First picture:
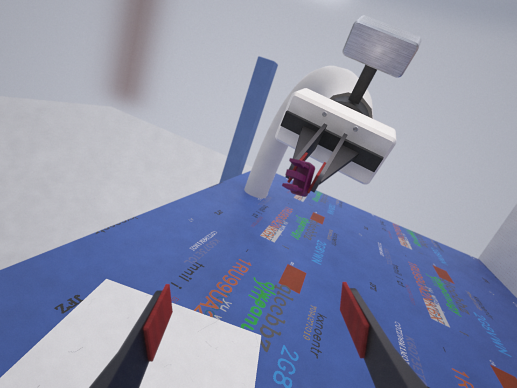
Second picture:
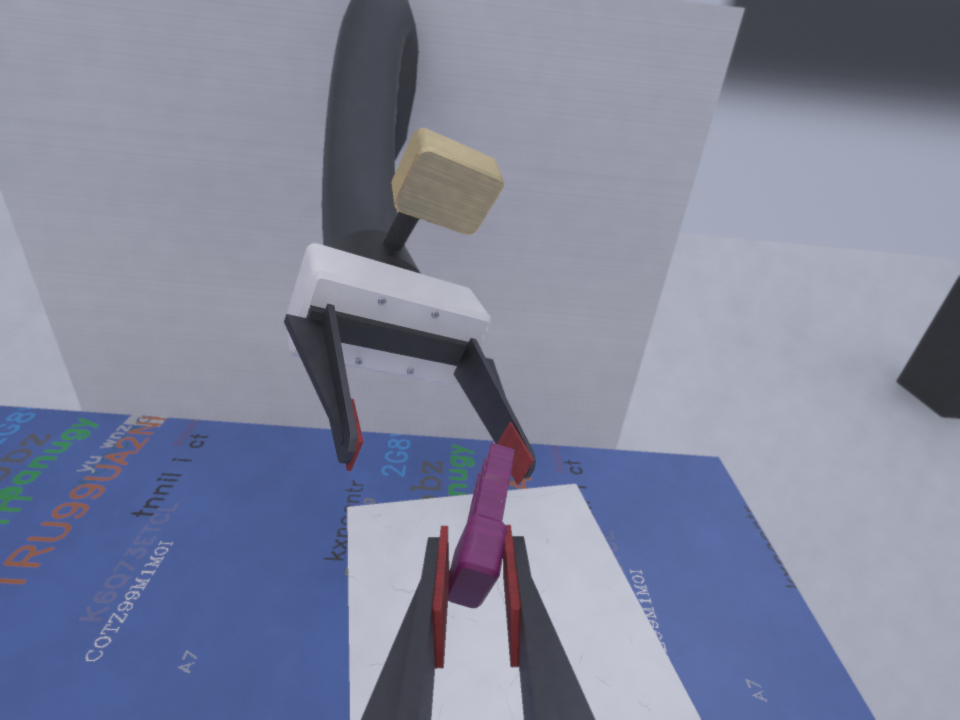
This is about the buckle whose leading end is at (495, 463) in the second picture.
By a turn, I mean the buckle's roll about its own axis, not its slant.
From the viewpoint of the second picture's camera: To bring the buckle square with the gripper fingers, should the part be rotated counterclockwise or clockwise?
Counterclockwise
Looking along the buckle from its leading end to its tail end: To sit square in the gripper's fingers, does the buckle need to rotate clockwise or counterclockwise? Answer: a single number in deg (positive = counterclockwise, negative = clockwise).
-13.1
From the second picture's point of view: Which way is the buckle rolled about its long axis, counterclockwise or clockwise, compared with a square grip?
Clockwise
